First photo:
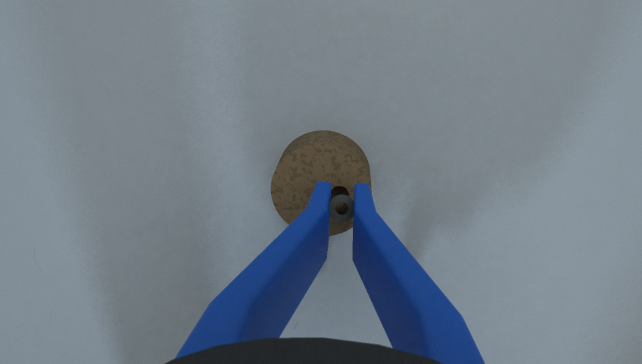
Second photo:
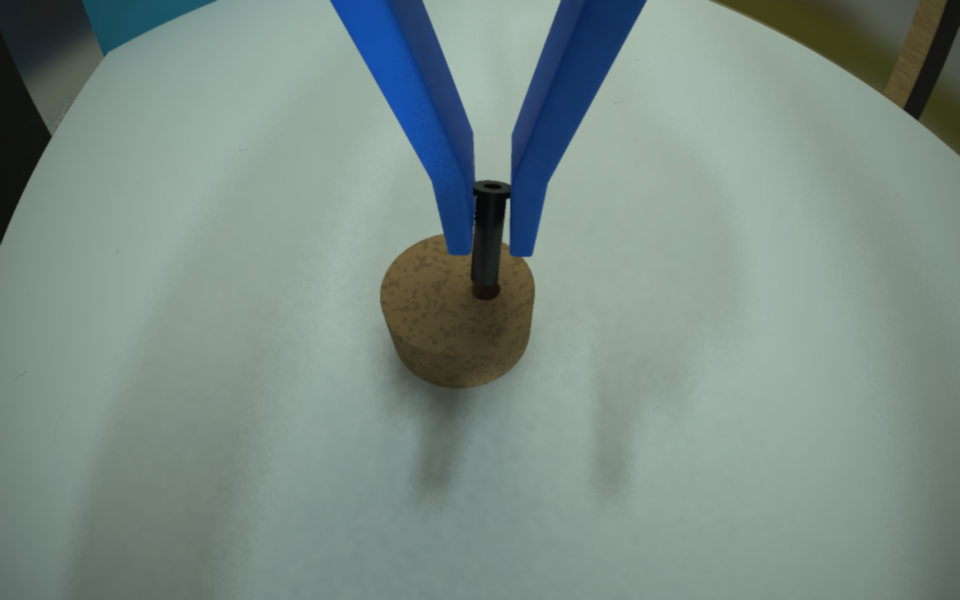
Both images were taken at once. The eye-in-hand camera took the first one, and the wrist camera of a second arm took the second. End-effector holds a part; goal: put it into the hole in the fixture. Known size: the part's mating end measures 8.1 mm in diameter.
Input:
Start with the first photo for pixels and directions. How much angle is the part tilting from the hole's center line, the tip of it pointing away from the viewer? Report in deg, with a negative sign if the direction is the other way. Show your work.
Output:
If it were straight, the part would be seen about 26° from end-on
It's seen about 6° from end-on
Its back end leans 26 - 6 = 20° toward the viewer, so its tip points away from the viewer
Answer: 20
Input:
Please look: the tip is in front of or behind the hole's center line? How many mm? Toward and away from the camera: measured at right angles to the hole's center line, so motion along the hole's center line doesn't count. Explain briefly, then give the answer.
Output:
The first photo: tip at [338, 201], hole at [339, 194]
The second photo: tip at [484, 278], hole at [485, 288]
Let g be the gap along the axis, d the offset away from the first photo's camera, and s the offset to the right in the first photo
s ≈ -0.3 mm
In the first photo it looks 3.2 mm out along the axis: 0.43 g + 0.9 d = 3.2
In the second photo it looks 3.0 mm out along the axis: 0.62 g - 0.78 d - 0.09 s = 3.0
Solving: g = 5.8 mm, d = 0.8 mm
Answer: Behind, 0.8 mm
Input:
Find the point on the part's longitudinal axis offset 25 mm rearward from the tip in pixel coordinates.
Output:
[341, 207]
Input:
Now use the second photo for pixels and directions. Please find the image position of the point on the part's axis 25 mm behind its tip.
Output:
[491, 197]
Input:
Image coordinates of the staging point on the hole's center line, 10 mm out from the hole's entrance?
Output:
[485, 267]
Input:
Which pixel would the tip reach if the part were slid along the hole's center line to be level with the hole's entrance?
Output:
[484, 290]
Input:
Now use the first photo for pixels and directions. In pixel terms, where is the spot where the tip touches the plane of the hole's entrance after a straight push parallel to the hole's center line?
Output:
[338, 196]
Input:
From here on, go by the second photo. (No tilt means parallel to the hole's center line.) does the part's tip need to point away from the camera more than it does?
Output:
yes
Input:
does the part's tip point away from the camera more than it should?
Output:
no
